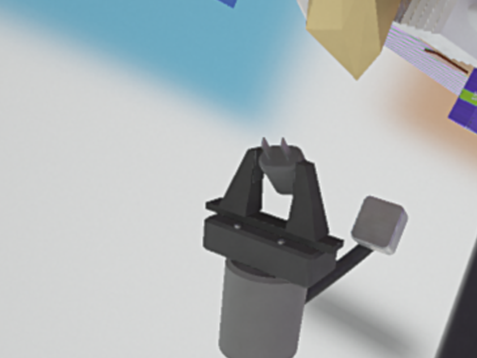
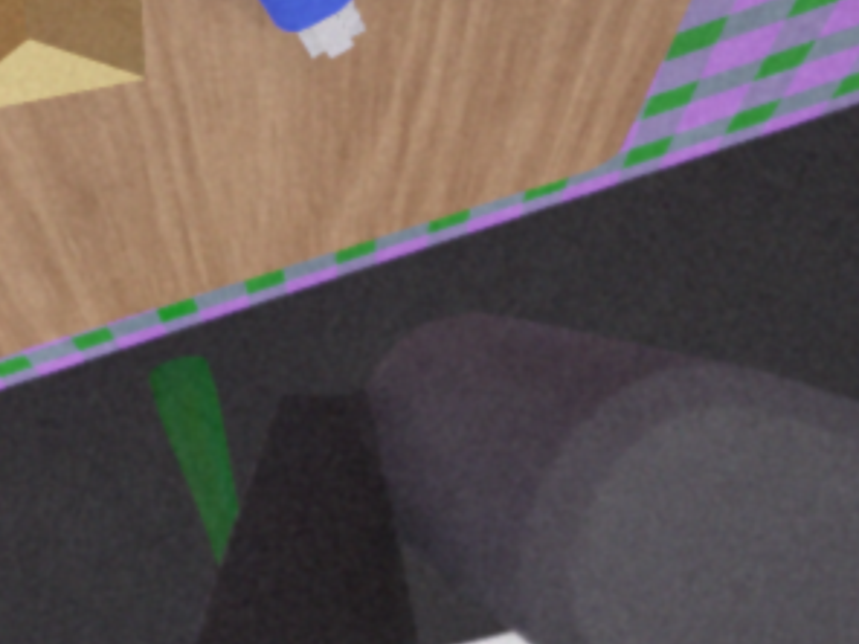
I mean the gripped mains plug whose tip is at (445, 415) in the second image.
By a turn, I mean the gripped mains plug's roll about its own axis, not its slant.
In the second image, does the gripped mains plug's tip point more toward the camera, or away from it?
Away

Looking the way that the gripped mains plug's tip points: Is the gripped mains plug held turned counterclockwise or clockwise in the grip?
Clockwise

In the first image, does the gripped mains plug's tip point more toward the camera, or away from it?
Toward

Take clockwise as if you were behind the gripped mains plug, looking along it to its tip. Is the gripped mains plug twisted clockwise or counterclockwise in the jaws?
Clockwise

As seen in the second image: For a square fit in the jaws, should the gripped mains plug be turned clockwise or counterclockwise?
Counterclockwise

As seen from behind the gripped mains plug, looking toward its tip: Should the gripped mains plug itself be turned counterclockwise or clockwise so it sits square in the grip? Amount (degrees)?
Counterclockwise, 16.3 degrees
